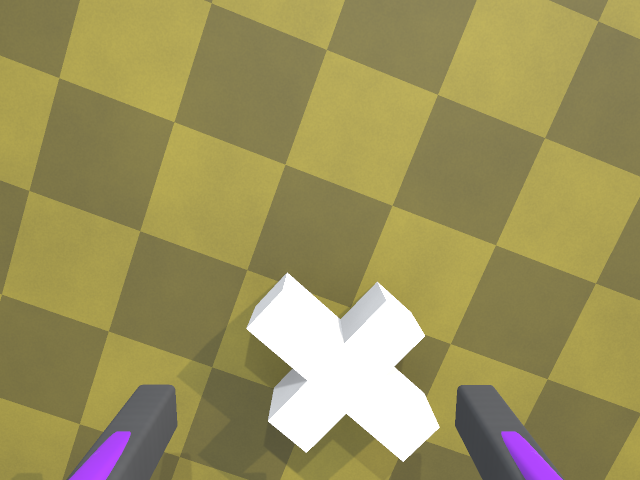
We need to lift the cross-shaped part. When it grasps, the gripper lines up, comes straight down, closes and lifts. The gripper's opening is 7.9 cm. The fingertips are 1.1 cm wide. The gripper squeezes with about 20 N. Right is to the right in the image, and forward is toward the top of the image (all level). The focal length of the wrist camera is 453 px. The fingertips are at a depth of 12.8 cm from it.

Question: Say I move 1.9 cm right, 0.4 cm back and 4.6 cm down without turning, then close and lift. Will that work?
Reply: Yes.

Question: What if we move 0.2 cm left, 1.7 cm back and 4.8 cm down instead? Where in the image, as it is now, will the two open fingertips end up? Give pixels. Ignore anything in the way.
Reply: (210, 380) and (410, 380)

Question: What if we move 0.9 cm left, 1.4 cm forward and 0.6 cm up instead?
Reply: (132, 372) and (430, 372)

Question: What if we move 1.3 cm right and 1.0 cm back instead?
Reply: (225, 438) and (500, 438)
